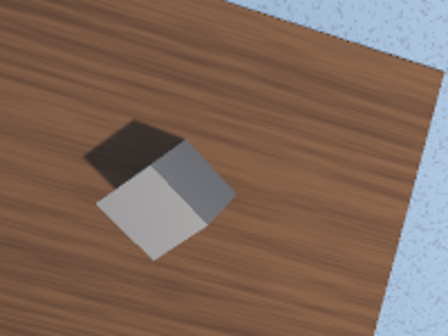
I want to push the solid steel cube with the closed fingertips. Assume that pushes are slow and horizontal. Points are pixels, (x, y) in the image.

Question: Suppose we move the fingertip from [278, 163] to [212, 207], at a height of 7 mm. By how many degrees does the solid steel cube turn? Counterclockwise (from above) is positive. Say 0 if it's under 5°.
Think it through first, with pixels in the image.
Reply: In the image, it goes mostly left.
The center of mass is at [170, 199]. Projected to the push's height, it's at [179, 191].
The push's line passes below the center of mass.
Pushing left, below the center of mass, turns it clockwise.
Answer: -39
